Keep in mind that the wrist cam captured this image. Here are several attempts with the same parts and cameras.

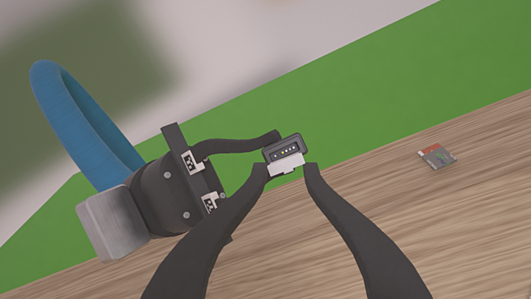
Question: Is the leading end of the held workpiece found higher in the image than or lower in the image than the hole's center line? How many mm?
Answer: 4.7 mm lower
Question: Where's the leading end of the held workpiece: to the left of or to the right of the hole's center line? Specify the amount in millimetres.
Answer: 0.7 mm right
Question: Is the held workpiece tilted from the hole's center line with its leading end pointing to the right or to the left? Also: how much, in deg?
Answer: 0 deg
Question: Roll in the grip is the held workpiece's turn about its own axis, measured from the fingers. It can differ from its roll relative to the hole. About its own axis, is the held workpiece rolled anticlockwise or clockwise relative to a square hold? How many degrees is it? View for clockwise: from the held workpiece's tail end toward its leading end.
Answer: 21 deg anticlockwise
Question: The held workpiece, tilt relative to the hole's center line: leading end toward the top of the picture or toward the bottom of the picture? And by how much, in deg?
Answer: 0 deg
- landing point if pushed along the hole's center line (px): x=285, y=161
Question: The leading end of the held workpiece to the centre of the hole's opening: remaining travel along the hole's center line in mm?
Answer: Hard to tell when looking along the axis: about 0 to 19 mm. A side view would help.

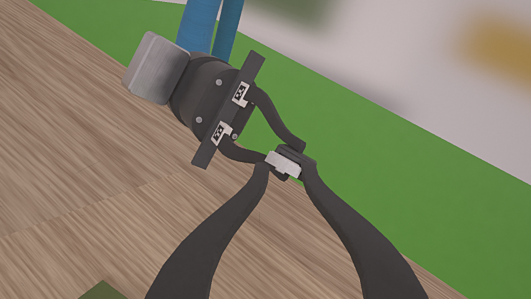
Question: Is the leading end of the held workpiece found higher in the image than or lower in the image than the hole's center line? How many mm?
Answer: 1.2 mm higher
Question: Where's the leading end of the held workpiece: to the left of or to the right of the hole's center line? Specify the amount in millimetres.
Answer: 2.2 mm left
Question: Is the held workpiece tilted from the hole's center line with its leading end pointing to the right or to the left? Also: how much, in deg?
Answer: 9 deg left
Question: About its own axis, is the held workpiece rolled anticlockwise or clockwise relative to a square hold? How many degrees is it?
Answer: 29 deg clockwise
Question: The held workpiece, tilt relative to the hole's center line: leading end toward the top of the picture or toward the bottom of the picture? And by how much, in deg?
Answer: 2 deg up
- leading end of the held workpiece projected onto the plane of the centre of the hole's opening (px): x=285, y=161
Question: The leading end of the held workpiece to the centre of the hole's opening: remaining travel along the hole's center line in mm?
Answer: Hard to tell when looking along the axis: about 4 to 24 mm. A side view would help.
